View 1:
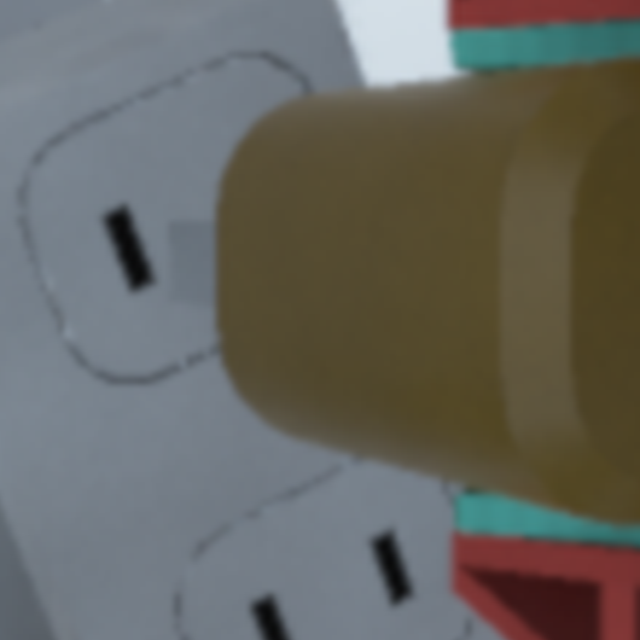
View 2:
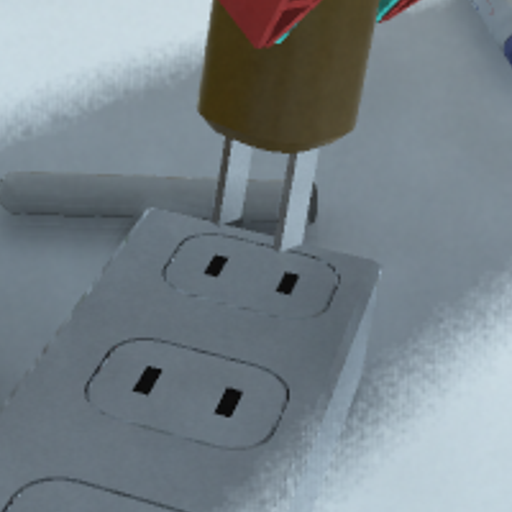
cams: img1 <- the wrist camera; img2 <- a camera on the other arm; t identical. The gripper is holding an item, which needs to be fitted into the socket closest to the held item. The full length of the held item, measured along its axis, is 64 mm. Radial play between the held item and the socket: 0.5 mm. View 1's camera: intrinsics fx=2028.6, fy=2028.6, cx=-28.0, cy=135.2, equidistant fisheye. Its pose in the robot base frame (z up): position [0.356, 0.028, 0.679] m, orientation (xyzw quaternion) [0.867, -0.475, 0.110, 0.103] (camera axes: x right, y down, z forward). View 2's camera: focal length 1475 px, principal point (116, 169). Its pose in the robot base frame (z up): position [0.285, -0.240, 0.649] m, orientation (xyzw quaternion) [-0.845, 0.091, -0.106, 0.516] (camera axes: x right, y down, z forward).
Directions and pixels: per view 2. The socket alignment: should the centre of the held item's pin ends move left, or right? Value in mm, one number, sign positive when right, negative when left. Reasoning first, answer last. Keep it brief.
Tip at (256, 235), socket at (251, 274)
Gap along the axis ≈ 9.1 mm
Pushed straight in, it lands at (249, 281)
Its miss has a component of 1.3 px left
Scale that way ≈ 5.9 px/mm
Offset = 1.3 / 5.9 = 0.2 mm
Answer: +0.2
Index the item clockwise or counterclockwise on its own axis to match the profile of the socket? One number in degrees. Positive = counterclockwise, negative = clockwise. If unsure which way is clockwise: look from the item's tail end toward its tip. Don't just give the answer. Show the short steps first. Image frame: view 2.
Across its tip, its midline runs from (222, 220) to (290, 250)
Matched to the socket, that would run from (215, 225) to (297, 245)
So it's rolled about 23° clockwise
Answer: +23
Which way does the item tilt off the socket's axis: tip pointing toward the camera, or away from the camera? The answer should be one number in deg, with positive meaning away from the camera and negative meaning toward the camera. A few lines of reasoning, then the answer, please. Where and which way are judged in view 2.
If it were straight, the item would be seen about 62° from end-on
It's seen about 68° from end-on
Its tail end leans 68 - 62 = 6° away from the camera, so its tip points toward the camera
Answer: -6
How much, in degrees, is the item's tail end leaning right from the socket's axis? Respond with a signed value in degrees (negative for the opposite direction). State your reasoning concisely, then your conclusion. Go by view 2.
Tip at (256, 235)
30 mm back along its center line: (285, 63)
If it were straight, that would be at (280, 69)
The difference has a component of 4.2 px right
At about 6.33 px/mm, that's 4.2 / 6.33 = 0.7 mm
Its tail end leans asin(0.7 / 30) = 1° that way, so its tip points left
Answer: +1
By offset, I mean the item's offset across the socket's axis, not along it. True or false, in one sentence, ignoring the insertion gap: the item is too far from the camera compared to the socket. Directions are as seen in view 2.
False, it is not too far from the camera.
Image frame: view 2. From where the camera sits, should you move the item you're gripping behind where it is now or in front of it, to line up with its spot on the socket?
Behind
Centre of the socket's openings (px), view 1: (194, 218)
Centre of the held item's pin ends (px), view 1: (251, 258)
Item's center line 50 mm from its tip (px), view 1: (575, 282)
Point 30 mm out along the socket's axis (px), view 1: (359, 265)
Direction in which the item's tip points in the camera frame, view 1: [-0.25, 0.03, 0.97]
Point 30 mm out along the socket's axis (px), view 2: (274, 115)
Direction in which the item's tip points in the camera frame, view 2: [-0.12, 0.93, 0.35]
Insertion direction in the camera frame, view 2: [-0.08, 0.89, 0.45]
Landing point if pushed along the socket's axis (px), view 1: (207, 244)
